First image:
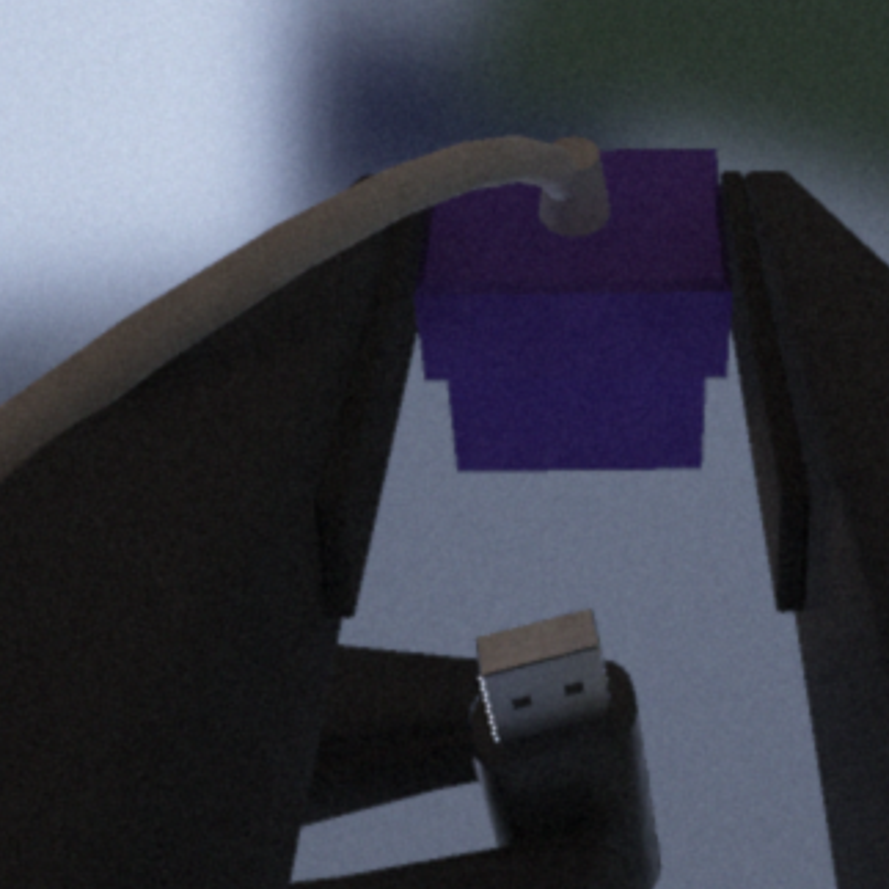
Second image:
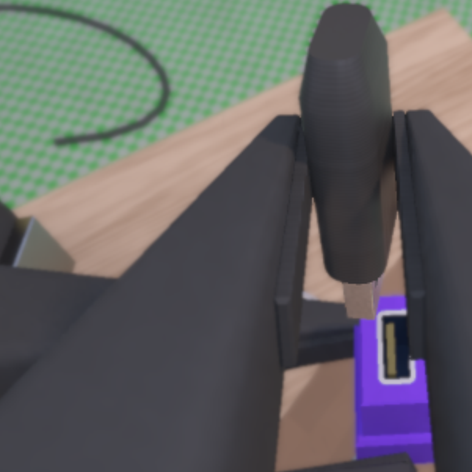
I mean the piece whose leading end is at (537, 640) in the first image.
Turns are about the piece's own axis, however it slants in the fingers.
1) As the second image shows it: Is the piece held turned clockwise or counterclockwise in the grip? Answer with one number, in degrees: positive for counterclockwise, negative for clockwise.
-11.6

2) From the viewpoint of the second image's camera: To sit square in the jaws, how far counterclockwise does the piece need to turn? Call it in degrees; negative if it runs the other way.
11.6

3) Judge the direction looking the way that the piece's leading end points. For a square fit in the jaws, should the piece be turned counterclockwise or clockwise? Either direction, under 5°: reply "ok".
counterclockwise

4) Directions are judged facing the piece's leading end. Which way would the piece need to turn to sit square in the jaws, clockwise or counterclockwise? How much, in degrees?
11.6° clockwise
